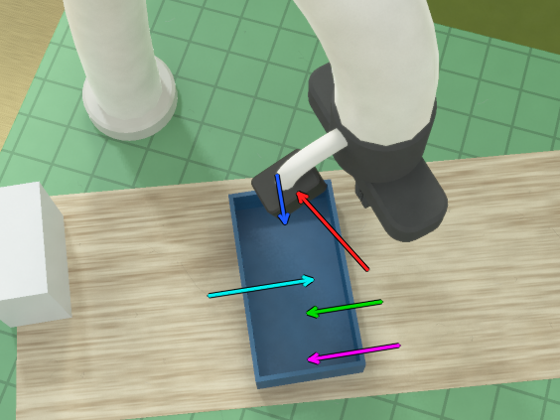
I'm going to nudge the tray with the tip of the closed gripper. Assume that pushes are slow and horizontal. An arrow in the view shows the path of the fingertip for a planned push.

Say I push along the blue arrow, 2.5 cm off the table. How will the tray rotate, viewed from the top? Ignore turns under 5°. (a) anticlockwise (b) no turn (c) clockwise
b
